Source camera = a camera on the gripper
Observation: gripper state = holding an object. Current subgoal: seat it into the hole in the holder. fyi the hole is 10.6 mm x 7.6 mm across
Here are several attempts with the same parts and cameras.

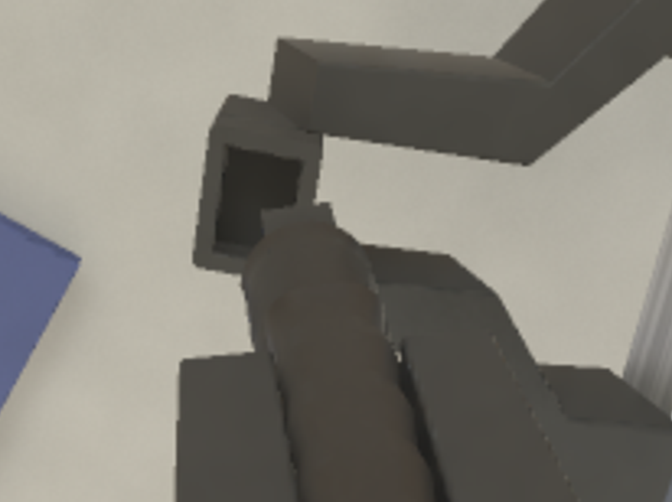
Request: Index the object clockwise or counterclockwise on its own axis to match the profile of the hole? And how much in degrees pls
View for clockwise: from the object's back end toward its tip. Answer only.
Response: Clockwise, 17 deg
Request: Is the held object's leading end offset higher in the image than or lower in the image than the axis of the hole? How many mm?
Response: Lower, 1.2 mm
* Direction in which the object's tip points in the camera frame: [-0.16, -0.70, 0.69]
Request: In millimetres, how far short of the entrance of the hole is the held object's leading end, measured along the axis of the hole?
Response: Hard to tell when looking along the axis: roughly 3 to 18 mm. A side view would settle it.

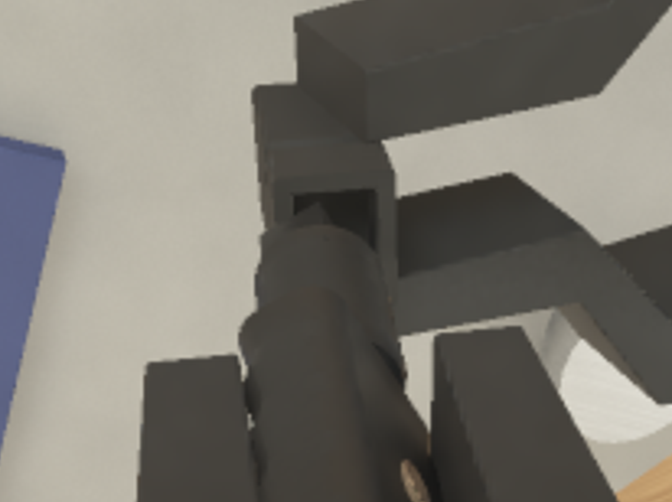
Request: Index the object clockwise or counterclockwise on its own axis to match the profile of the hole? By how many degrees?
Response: Clockwise, 27 deg
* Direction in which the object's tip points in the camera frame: [-0.13, -0.69, 0.71]
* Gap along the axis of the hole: 1.3 mm

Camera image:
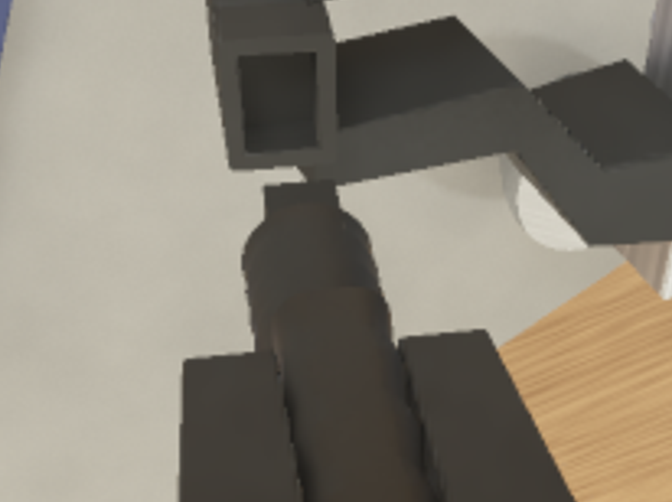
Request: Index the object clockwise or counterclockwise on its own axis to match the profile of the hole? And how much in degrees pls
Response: 0 deg
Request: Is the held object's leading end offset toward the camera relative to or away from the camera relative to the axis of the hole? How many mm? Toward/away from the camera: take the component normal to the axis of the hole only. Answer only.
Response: Away, 0.1 mm
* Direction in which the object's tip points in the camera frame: [-0.16, -0.77, 0.61]
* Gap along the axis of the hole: 19.5 mm

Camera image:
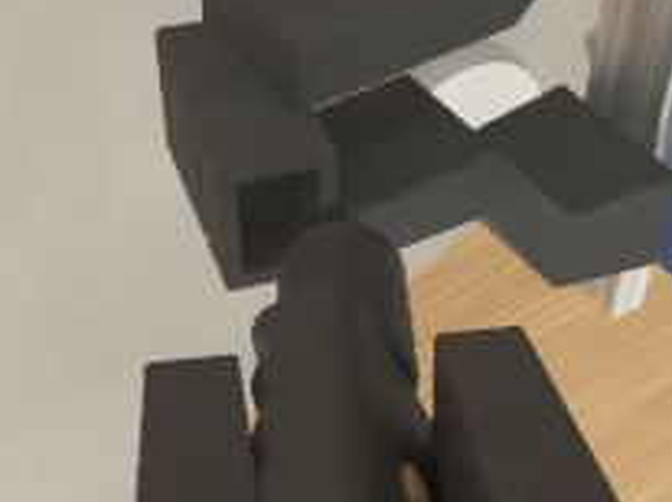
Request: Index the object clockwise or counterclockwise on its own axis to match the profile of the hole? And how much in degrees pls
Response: Clockwise, 27 deg
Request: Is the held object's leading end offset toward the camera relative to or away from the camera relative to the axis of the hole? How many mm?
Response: Away, 1.7 mm
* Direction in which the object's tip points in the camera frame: [-0.06, -0.70, 0.71]
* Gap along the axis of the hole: 4.9 mm

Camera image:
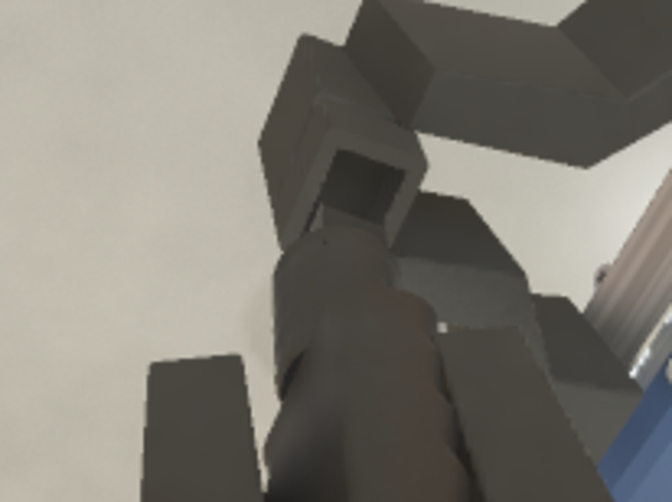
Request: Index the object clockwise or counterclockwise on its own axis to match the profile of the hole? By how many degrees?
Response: Clockwise, 1 deg
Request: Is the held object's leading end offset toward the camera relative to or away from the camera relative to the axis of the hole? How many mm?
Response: Toward, 3.6 mm
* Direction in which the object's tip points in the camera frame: [-0.08, -0.68, 0.72]
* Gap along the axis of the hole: 13.8 mm

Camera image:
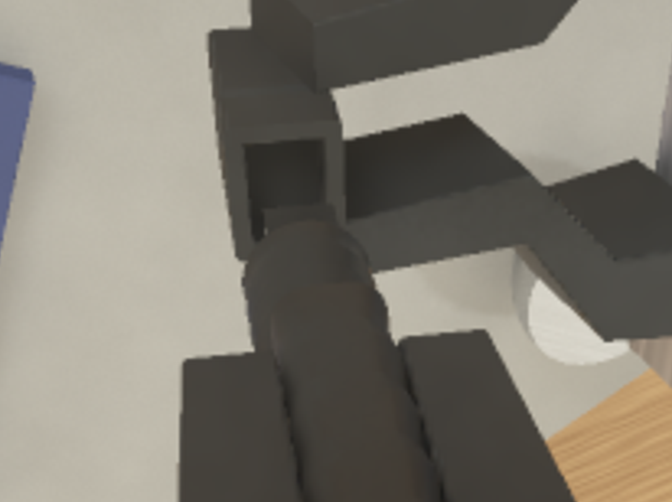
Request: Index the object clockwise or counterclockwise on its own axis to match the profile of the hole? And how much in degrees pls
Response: 0 deg
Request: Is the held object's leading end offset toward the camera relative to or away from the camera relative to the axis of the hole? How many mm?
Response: 0.0 mm
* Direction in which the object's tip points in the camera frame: [-0.16, -0.70, 0.69]
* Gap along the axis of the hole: 10.5 mm
